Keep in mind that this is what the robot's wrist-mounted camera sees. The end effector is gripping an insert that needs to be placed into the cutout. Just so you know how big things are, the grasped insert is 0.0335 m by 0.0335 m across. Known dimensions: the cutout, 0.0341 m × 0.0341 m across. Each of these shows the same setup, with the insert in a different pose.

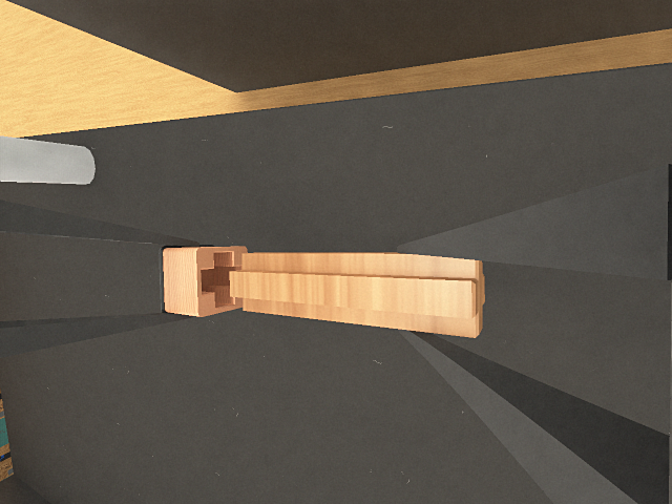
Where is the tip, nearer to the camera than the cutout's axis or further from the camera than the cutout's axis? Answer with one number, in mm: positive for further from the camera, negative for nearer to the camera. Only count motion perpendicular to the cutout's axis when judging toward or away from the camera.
0
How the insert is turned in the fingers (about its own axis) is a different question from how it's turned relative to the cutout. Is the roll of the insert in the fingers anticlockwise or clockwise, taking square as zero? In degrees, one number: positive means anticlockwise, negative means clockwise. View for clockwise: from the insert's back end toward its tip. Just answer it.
0
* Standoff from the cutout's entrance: 21 mm

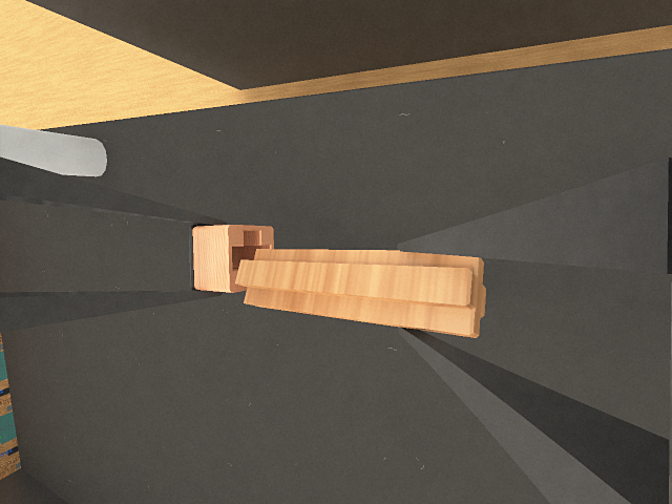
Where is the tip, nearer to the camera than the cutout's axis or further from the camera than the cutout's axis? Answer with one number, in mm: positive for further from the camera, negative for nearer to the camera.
-4
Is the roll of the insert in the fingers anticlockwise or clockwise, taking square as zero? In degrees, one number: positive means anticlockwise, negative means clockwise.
-19
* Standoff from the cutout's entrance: 8 mm
